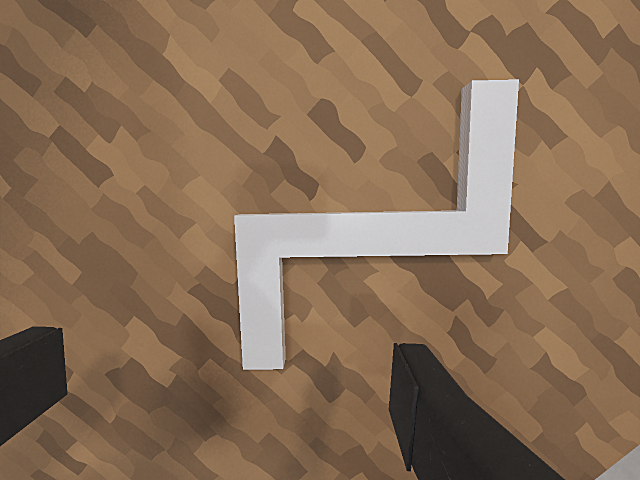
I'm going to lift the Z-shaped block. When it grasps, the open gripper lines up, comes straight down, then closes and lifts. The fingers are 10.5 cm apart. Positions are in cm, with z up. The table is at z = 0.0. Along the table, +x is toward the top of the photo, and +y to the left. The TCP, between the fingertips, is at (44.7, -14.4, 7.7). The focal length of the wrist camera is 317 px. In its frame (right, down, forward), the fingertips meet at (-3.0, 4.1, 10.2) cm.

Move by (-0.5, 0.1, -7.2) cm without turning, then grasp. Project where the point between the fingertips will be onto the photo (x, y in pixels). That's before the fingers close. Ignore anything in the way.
(266, 305)

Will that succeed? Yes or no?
Yes

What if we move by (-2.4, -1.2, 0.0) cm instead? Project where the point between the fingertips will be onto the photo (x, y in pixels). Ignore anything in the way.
(266, 437)

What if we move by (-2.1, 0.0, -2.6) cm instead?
(248, 383)

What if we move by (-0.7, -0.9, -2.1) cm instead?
(267, 355)

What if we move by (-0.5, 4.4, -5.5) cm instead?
(172, 316)

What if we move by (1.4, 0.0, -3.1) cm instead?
(248, 296)

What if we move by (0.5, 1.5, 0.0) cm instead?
(179, 354)

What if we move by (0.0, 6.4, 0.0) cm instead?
(30, 367)

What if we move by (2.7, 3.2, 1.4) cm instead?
(87, 301)
